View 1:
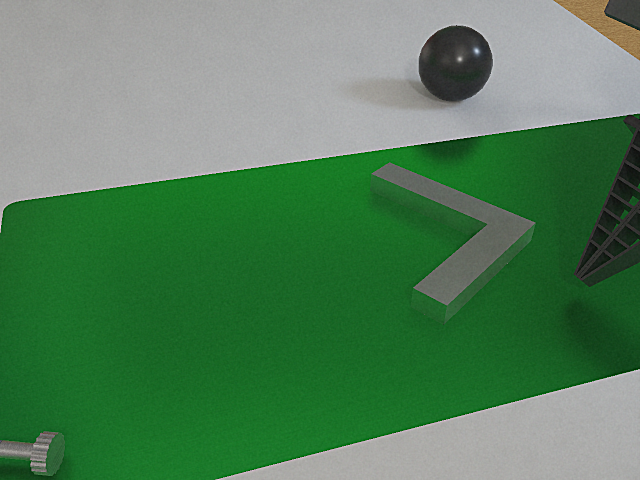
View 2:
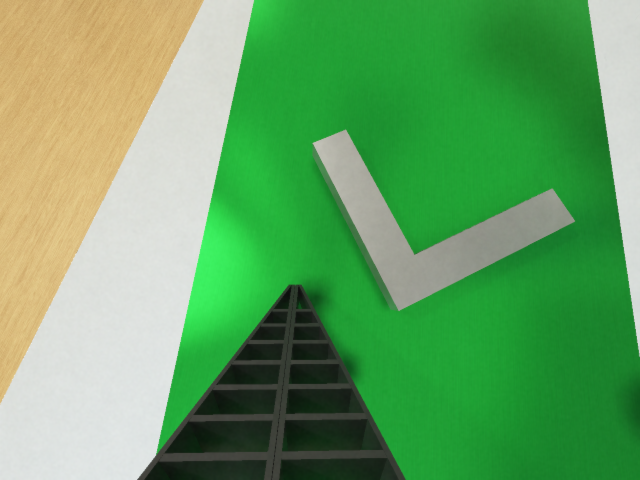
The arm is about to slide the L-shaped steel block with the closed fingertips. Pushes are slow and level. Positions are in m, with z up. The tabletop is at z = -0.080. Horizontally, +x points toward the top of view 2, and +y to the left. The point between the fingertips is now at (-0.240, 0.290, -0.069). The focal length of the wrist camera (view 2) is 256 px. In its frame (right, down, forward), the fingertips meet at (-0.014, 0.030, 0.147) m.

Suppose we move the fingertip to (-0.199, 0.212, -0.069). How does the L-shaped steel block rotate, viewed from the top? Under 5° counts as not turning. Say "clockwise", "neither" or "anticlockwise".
neither
